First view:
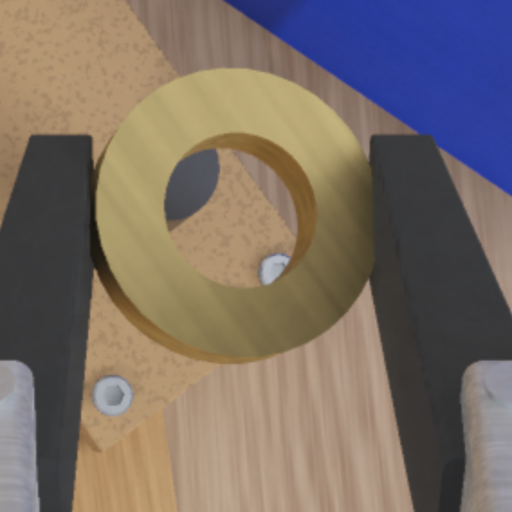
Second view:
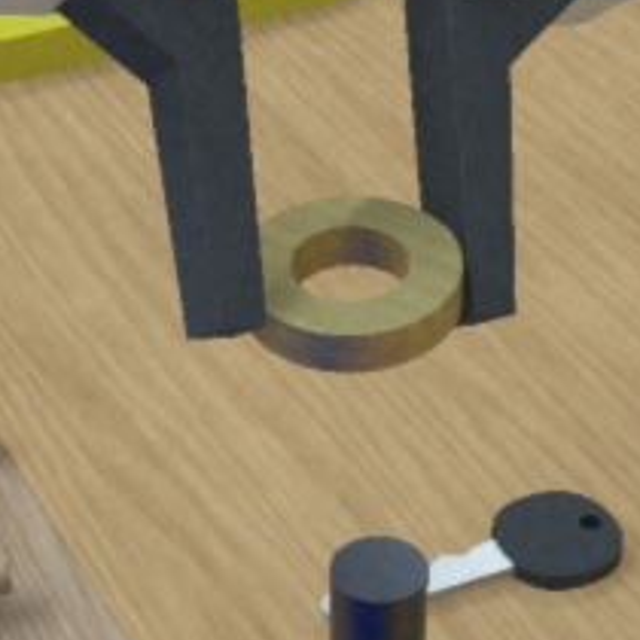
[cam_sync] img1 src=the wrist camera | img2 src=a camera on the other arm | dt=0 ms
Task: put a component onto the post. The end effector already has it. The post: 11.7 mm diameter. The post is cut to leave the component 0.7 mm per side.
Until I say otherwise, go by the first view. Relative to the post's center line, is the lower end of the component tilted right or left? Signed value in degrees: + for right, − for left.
-3
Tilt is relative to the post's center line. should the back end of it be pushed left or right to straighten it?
left
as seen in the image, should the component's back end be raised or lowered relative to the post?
it should be lowered.
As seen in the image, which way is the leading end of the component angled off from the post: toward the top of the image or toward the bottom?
bottom
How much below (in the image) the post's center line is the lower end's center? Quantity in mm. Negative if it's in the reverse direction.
9.9
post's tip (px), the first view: [165, 166]
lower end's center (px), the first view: [224, 222]
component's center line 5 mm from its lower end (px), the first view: [239, 210]
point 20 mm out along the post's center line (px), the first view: [199, 132]
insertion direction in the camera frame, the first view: [-0.17, 0.19, 0.97]
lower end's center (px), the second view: [351, 302]
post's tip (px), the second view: [379, 568]
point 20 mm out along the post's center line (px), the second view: [382, 433]
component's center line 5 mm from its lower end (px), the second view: [350, 266]
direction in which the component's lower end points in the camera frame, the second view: [0.00, 0.70, 0.72]
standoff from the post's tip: 31.0 mm
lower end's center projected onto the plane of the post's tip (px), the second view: [349, 516]
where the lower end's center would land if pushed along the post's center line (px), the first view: [167, 259]
